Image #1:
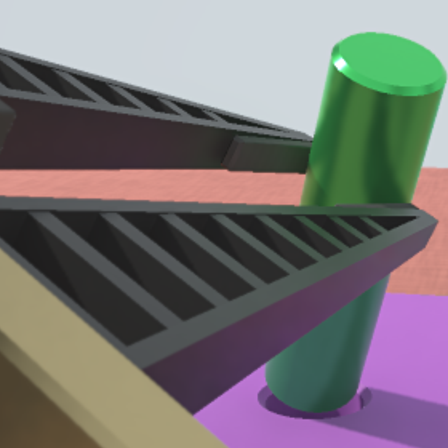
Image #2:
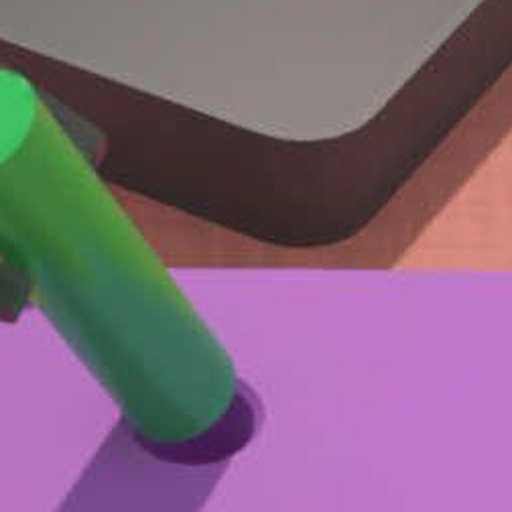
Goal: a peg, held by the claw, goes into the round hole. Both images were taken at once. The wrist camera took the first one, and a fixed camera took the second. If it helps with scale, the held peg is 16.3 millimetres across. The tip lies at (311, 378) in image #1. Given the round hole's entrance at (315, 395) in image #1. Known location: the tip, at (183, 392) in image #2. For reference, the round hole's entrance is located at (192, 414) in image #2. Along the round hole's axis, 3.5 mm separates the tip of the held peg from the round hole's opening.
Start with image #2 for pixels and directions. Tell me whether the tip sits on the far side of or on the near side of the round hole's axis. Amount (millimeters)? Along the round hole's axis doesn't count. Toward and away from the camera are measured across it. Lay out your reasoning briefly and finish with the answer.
Image #2: tip at (183, 392), round hole at (192, 414)
Image #1: tip at (311, 378), round hole at (315, 395)
Let g be the gap along the axis, d the offset away from image #2's camera, and s the offset to the right in image #2
s ≈ -1.2 mm
In image #2 it looks 2.9 mm out along the axis: 0.74 g + 0.68 d = 2.9
In image #1 it looks -0.7 mm across the axis (right is positive): -0.99 d + 0.17 s = -0.7
Solving: g = 3.5 mm, d = 0.5 mm
Final answer: far side, 0.5 mm

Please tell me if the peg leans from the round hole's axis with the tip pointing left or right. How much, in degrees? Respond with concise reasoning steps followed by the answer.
Tip at (183, 392)
50 mm back along its center line: (19, 182)
If it were straight, that would be at (182, 91)
The difference has a component of 160.9 px left
At about 8.07 px/mm, that's 160.9 / 8.07 = 19.9 mm
Its top leans asin(19.9 / 50) = 23° that way, so its tip points right
Final answer: right, 23°

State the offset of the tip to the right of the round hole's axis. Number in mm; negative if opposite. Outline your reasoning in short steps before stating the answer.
Tip at (183, 392), round hole at (192, 414)
Gap along the axis ≈ 3.5 mm
Pushed straight in, it lands at (183, 411)
Its miss has a component of 8.6 px left
Scale that way ≈ 7.39 px/mm
Offset = 8.6 / 7.39 = 1.2 mm
Final answer: -1.2

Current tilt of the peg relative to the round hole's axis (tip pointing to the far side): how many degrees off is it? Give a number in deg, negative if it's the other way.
+14
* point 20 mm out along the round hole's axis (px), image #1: (317, 282)
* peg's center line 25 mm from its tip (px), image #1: (338, 268)
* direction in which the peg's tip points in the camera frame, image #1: [-0.23, 0.82, 0.53]
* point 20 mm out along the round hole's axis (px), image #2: (191, 300)
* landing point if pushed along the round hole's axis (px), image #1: (311, 398)

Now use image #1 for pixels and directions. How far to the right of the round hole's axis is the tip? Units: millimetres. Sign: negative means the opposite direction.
-0.7

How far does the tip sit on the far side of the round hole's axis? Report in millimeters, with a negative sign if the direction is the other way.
-1.1

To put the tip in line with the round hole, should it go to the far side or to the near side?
far side
